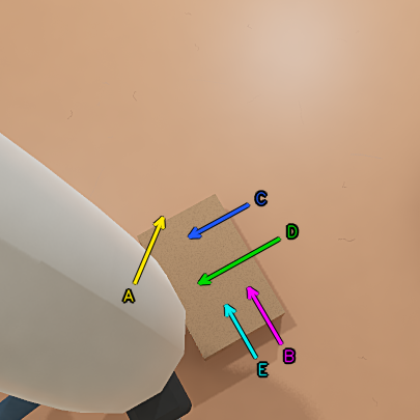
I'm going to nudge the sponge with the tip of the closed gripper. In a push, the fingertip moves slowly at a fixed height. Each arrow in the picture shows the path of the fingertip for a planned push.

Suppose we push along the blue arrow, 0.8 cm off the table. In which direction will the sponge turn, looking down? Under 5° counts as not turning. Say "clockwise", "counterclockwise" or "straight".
counterclockwise
